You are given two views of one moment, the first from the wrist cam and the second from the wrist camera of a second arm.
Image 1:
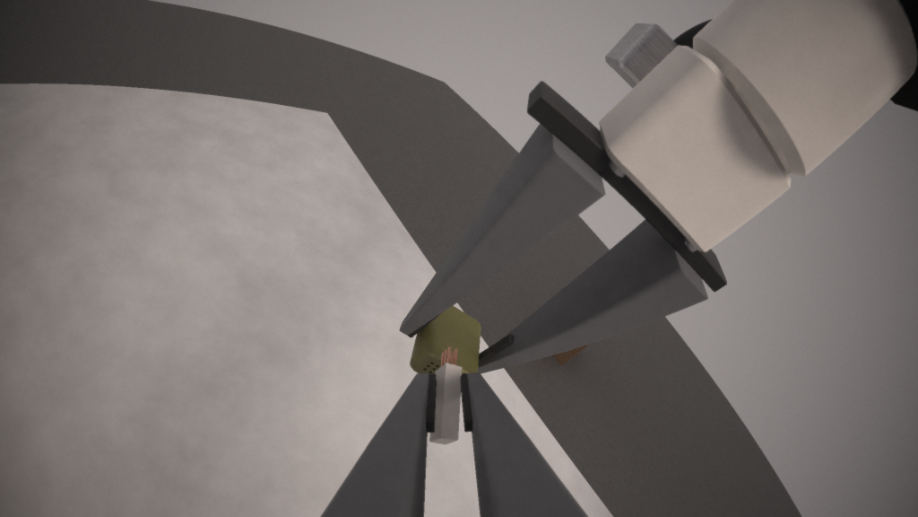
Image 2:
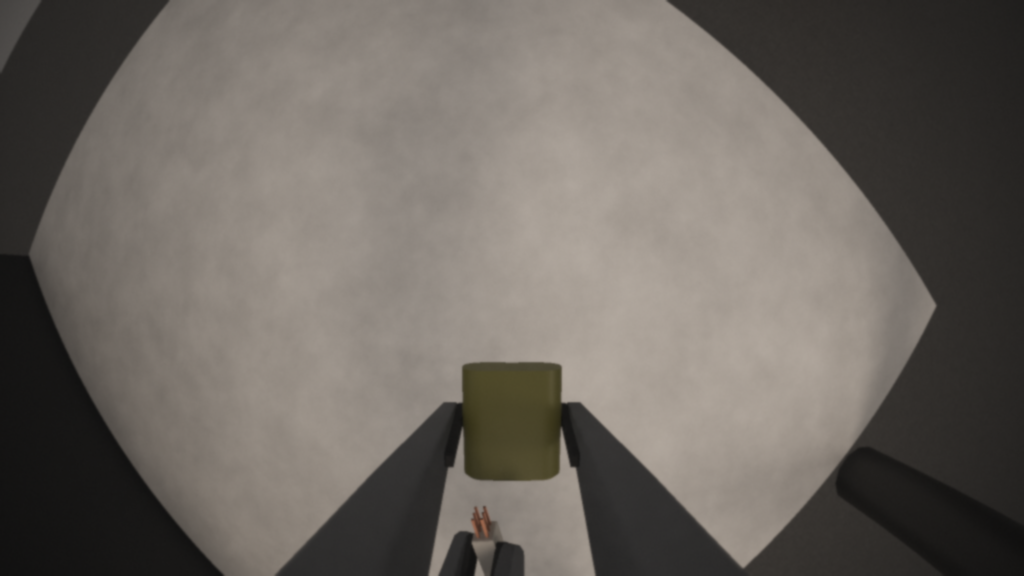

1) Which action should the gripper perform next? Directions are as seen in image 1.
Swing the held connector's back end 5 degrees to the left and 16 degrees nearer to the camera, pivoting on its tip. Twist it 7 degrees clockwise, as seen from its back end. Move the held connector 5.8 mm to the left and 16.9 mm further from the camera. Then push it straight in.

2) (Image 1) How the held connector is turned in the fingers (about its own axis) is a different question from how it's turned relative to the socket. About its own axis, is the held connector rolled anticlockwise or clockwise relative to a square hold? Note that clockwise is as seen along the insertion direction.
Clockwise
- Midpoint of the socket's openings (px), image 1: [431, 367]
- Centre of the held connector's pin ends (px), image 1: [449, 350]
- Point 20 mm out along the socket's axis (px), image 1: [423, 408]
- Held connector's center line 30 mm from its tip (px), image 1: [444, 431]
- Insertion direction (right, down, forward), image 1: [0.09, -0.55, 0.83]
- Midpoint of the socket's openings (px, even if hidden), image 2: [491, 472]
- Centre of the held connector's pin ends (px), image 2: [478, 513]
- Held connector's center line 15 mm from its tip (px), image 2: [490, 549]
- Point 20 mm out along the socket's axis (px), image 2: [492, 527]
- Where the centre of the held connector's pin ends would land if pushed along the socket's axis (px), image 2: [478, 498]
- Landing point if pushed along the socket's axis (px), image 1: [451, 341]

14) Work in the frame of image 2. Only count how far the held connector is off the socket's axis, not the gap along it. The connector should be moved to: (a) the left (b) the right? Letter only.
b
